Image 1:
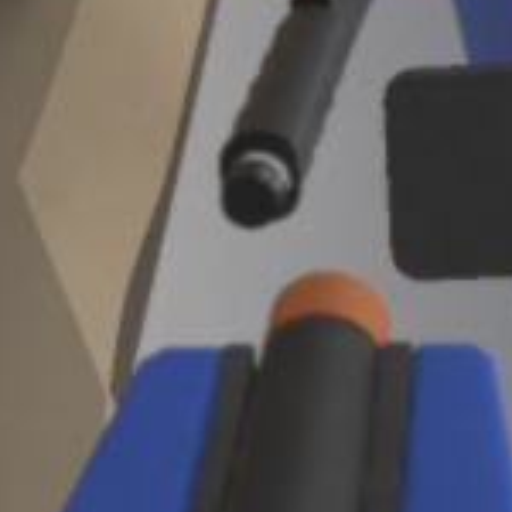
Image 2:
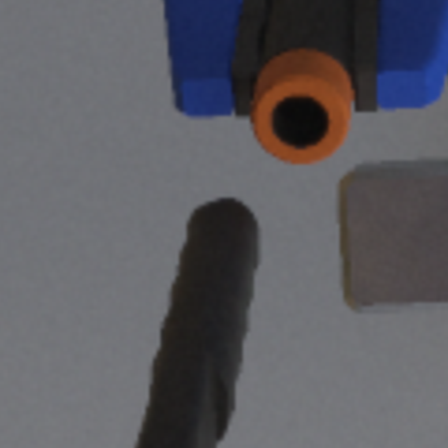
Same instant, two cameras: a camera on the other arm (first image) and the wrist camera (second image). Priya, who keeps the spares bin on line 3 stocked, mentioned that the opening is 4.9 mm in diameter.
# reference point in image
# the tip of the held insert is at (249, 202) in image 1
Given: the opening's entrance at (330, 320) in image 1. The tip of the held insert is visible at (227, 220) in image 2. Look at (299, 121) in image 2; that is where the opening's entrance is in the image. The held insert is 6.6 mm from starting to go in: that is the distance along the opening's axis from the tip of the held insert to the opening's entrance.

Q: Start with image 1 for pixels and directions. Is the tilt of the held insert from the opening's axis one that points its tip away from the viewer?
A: No
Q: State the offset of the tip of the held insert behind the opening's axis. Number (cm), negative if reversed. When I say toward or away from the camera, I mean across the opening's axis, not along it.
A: -0.42
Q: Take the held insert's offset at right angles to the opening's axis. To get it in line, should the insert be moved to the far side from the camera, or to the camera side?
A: To the far side from the camera, 4.2 mm.
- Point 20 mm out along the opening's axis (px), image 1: (354, 186)
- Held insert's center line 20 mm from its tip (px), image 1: (288, 105)
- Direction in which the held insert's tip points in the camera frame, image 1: [-0.02, 0.29, -0.96]
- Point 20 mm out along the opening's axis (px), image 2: (283, 228)
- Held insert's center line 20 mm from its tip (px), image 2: (207, 316)
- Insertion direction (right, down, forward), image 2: [0.03, -0.43, 0.90]
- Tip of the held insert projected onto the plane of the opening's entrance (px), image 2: (234, 186)
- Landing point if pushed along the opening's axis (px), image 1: (237, 248)
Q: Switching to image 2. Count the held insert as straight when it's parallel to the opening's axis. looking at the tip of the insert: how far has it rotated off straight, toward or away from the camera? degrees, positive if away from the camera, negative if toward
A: +5.6°
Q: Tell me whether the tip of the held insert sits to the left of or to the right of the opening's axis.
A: Left
